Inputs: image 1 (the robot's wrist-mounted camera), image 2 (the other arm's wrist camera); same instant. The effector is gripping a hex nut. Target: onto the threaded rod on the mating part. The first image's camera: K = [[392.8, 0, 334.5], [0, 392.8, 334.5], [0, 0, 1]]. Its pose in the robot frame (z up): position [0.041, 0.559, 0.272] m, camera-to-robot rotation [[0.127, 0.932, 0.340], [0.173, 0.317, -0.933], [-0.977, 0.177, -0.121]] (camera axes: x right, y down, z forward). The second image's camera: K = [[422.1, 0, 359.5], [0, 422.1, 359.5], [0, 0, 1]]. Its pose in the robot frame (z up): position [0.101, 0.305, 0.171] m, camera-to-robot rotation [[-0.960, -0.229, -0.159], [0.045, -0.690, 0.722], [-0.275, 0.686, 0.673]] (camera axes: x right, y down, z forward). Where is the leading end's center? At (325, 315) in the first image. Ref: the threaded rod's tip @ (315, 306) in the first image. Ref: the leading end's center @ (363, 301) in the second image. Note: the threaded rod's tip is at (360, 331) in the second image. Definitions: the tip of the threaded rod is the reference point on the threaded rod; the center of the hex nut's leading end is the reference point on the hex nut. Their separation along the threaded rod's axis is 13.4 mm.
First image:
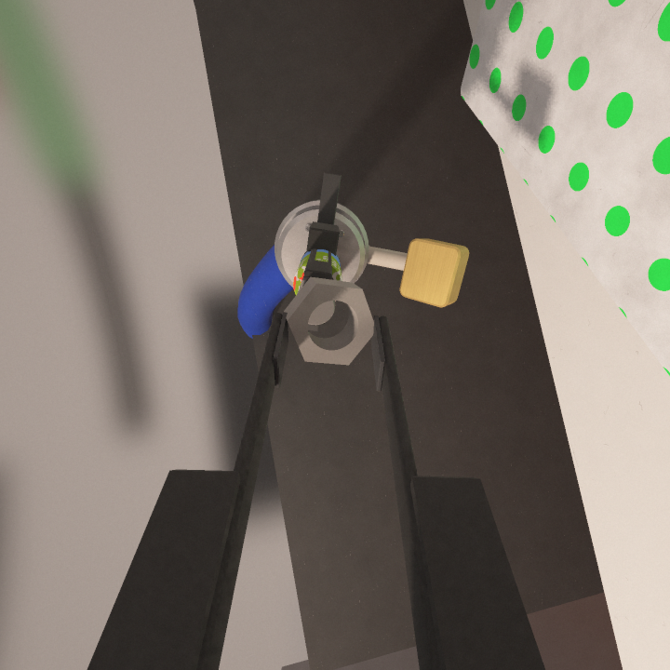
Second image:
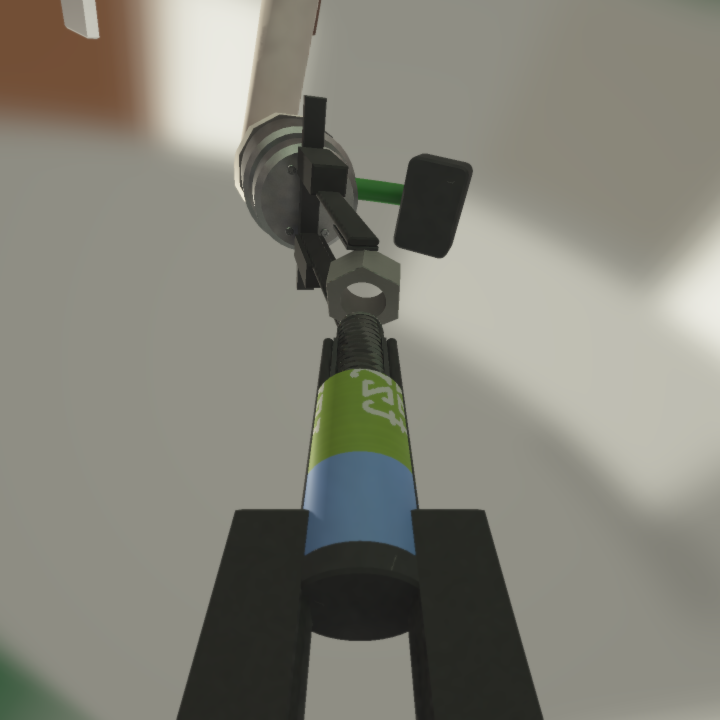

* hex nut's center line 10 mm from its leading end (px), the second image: (365, 285)
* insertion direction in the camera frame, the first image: [-0.01, -0.34, 0.94]
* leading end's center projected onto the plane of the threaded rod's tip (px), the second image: (363, 320)
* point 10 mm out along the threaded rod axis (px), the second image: (360, 316)
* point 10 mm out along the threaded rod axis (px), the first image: (314, 313)

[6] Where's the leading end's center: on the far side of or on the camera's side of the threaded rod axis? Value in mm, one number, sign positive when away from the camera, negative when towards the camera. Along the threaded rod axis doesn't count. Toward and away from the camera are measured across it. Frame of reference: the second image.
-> -4.1

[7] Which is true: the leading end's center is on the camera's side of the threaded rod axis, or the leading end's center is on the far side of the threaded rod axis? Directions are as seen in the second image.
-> camera's side
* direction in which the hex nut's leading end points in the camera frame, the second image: [-0.08, 0.71, -0.70]
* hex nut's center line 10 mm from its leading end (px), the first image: (331, 322)

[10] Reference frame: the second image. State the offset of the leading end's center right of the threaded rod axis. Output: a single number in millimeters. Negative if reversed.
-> +1.1

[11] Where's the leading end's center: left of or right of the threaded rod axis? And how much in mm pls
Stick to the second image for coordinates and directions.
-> 1.1 mm right
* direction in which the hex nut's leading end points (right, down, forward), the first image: [-0.20, -0.29, 0.94]

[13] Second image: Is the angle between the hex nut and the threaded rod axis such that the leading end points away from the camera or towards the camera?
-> away
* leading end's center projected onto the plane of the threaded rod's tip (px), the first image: (326, 305)

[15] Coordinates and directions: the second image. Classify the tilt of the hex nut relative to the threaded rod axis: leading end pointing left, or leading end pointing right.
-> left
